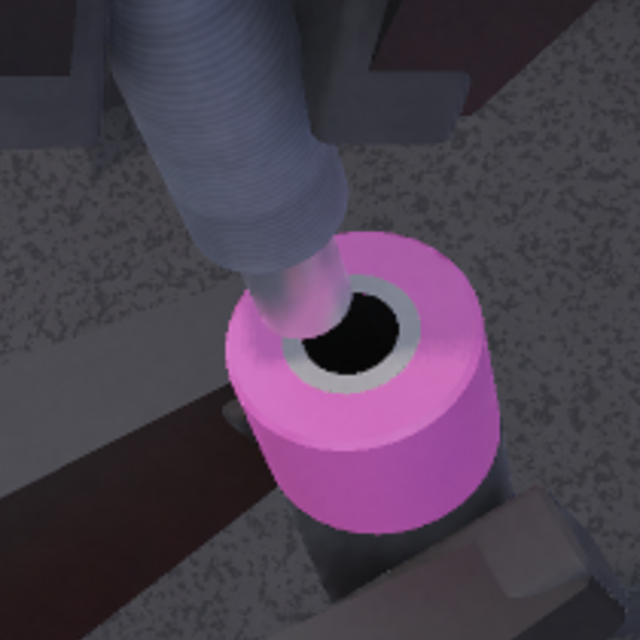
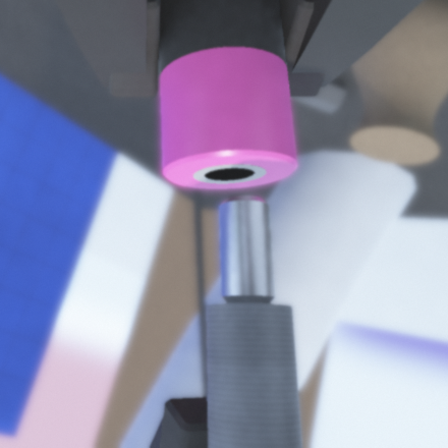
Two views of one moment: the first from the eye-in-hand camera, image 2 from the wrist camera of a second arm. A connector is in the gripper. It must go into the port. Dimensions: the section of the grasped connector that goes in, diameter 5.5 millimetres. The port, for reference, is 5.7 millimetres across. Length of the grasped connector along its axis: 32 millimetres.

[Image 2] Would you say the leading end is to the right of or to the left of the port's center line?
right
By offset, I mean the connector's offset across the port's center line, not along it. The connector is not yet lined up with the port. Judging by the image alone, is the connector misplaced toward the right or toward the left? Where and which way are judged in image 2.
Toward the right
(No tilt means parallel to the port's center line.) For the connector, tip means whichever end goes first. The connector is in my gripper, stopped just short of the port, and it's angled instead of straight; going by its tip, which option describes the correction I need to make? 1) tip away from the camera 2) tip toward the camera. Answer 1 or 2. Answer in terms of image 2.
2
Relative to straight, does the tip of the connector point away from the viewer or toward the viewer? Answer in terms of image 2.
away
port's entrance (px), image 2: [229, 174]
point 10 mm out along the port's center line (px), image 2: [235, 264]
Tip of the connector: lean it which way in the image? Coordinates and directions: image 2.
Left
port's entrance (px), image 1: [350, 333]
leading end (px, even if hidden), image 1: [306, 303]
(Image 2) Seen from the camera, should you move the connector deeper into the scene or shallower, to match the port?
Deeper
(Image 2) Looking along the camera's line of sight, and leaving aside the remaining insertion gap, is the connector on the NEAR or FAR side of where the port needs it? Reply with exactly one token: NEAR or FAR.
NEAR
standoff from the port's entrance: 3.3 mm
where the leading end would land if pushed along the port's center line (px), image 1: [316, 332]
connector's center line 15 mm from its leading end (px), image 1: [249, 160]
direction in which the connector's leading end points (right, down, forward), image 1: [0.35, 0.47, 0.81]
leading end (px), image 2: [243, 199]
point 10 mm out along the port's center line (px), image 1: [320, 239]
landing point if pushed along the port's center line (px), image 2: [241, 170]
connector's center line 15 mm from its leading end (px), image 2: [250, 348]
